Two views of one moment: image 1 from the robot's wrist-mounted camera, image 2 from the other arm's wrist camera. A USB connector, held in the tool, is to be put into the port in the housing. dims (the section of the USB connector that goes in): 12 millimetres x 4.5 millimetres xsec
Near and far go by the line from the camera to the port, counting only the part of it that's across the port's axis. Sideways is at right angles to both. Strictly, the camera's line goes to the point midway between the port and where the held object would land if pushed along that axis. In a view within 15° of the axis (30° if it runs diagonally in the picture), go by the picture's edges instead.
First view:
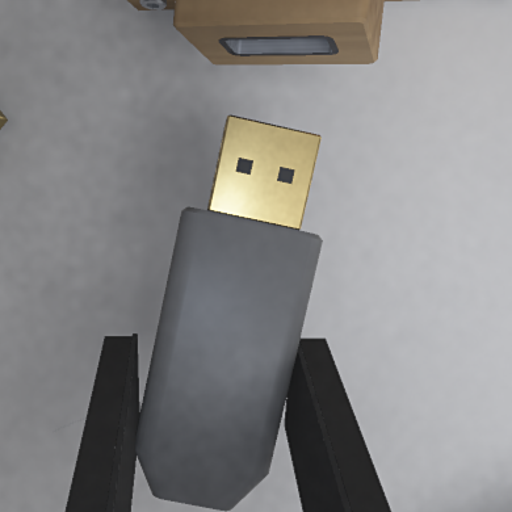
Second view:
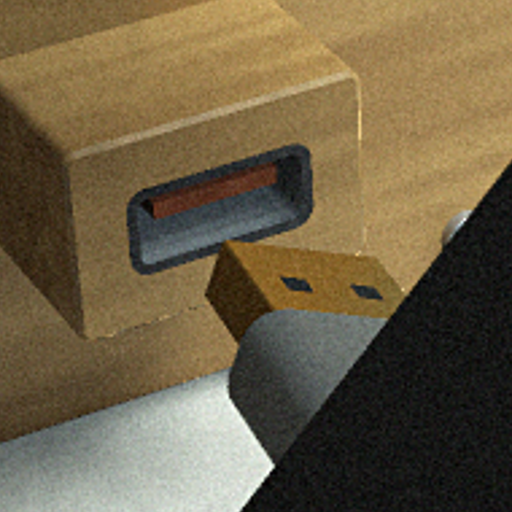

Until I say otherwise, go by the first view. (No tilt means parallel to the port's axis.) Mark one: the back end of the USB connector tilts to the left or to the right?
left
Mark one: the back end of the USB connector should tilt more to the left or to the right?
right
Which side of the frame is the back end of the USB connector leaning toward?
Left
